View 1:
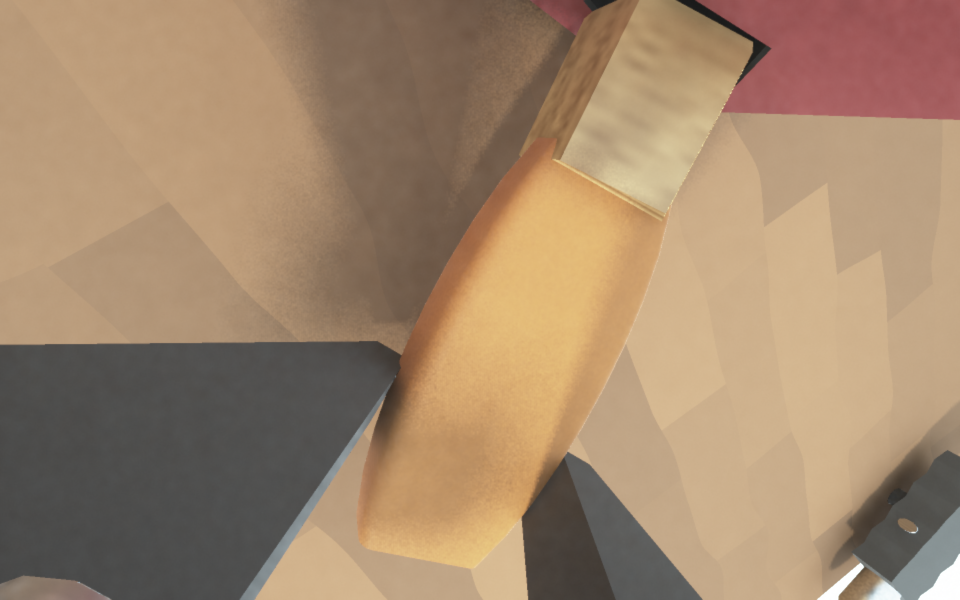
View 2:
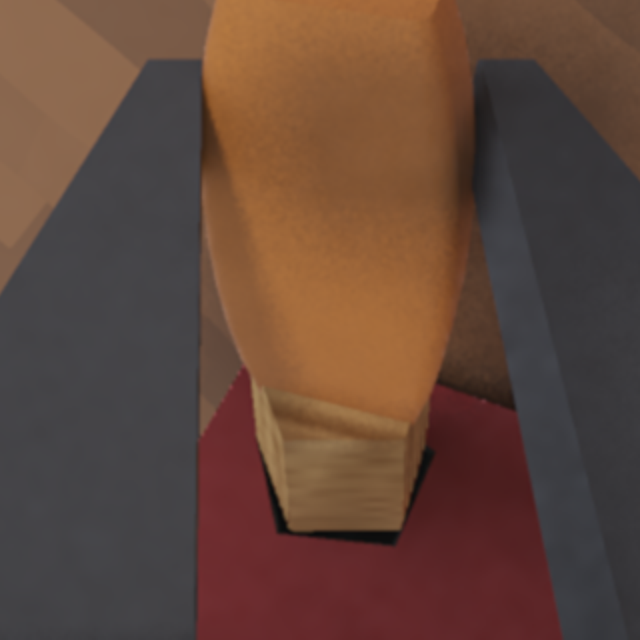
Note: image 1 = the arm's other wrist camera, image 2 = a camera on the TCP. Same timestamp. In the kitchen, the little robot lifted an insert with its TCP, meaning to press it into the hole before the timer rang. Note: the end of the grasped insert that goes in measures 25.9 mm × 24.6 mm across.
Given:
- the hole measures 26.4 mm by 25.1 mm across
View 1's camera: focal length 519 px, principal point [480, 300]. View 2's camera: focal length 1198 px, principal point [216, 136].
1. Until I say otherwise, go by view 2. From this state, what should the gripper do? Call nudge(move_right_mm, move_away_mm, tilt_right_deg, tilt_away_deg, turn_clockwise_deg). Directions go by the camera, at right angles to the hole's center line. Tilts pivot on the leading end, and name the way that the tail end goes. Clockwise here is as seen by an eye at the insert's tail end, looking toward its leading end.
nudge(-0.1, -0.2, 0, 0, 7)
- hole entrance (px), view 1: [673, 39]
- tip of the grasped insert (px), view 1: [671, 40]
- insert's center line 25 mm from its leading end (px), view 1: [592, 196]
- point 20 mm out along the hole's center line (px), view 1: [608, 165]
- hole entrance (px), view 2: [342, 469]
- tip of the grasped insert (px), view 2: [342, 467]
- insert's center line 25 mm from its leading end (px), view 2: [340, 366]
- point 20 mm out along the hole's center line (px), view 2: [340, 390]
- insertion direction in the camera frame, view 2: [0.08, 0.74, 0.67]
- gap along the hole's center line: 0.2 mm
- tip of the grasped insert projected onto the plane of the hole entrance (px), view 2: [342, 467]
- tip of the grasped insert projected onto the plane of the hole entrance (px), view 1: [672, 39]
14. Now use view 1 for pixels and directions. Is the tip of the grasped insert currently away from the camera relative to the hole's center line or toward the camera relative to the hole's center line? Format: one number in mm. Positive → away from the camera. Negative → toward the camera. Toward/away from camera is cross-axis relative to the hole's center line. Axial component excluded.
0.2
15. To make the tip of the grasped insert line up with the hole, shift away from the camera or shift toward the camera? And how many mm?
toward, 0.2 mm
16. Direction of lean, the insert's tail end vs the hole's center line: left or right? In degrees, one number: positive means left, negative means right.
0
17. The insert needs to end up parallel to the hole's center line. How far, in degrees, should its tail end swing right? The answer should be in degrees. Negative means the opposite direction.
0
